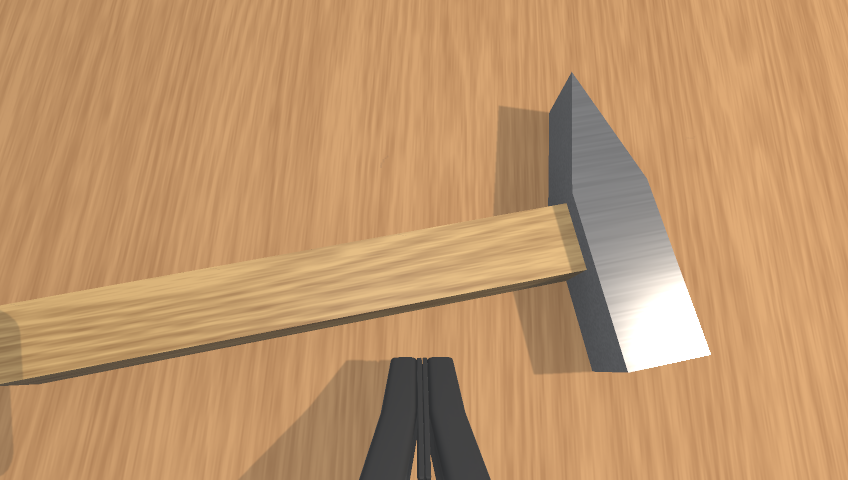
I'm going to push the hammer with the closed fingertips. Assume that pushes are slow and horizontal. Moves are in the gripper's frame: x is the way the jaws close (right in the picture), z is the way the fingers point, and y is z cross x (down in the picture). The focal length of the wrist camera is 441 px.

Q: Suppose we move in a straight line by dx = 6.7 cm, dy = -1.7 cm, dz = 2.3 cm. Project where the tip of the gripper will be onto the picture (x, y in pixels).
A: [633, 278]

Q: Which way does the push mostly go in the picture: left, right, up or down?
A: right

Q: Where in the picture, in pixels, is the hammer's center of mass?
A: [575, 249]

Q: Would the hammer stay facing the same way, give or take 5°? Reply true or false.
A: false
